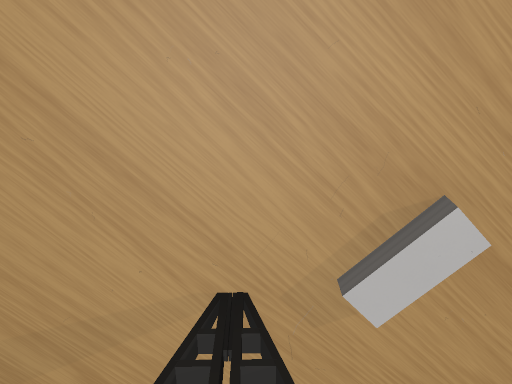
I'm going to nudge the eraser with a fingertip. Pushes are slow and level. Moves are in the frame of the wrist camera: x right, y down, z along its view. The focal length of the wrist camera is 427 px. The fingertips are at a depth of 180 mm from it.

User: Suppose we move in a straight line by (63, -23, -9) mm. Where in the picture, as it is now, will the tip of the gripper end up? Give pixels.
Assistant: (388, 246)

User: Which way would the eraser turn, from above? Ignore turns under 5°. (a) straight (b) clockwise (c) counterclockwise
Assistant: a

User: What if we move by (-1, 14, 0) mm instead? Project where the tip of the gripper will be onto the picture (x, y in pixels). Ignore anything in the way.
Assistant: (229, 330)
